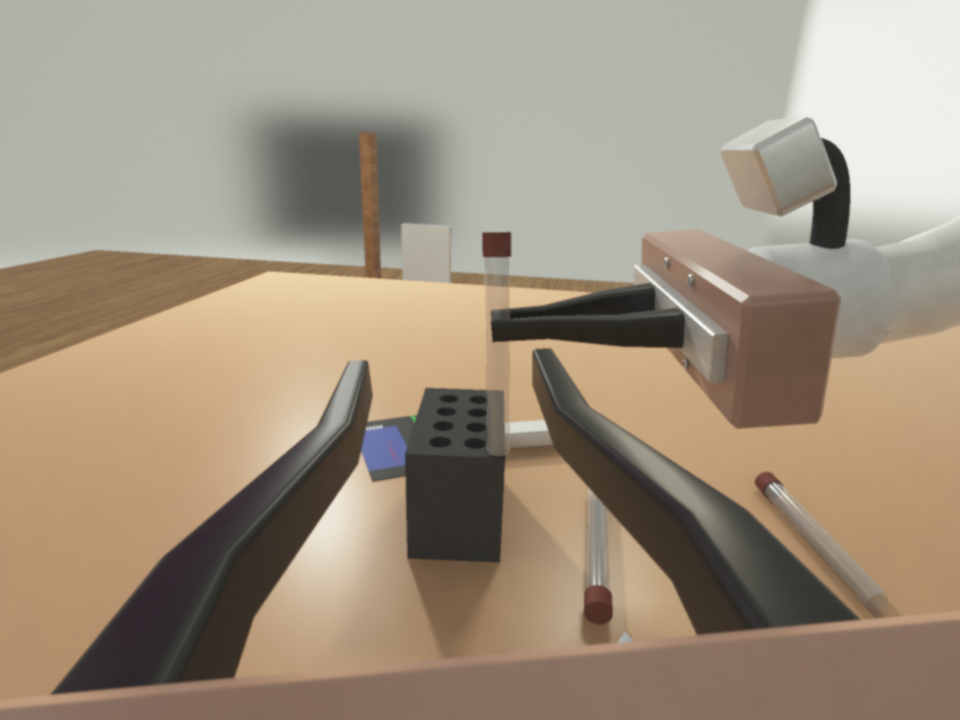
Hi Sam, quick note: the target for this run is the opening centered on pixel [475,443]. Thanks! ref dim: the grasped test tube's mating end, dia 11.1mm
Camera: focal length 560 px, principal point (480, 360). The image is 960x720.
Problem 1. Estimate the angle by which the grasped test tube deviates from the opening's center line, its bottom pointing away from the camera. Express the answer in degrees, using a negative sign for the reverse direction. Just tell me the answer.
-7
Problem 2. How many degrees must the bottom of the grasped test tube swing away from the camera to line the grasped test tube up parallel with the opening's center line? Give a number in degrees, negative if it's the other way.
7
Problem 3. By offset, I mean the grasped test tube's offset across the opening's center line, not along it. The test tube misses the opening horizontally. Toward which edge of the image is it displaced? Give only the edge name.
right
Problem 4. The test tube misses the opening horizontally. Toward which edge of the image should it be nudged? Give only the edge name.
left
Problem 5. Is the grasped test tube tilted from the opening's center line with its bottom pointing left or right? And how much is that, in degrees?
Right, 3 degrees
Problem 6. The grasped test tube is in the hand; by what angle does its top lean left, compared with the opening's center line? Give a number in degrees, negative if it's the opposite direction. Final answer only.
3
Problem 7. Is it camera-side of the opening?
Yes.
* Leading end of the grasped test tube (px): (498, 451)
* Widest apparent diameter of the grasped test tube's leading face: 20 px
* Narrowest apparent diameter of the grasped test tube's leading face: 8 px
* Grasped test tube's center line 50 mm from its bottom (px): (497, 353)
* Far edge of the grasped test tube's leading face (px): (498, 448)
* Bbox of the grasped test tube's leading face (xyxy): [488, 448, 508, 456]
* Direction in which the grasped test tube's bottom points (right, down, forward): [0.02, 0.97, 0.24]
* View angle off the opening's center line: 61 degrees
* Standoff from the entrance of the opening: 2 mm
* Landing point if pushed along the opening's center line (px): (498, 455)
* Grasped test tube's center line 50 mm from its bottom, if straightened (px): (502, 357)
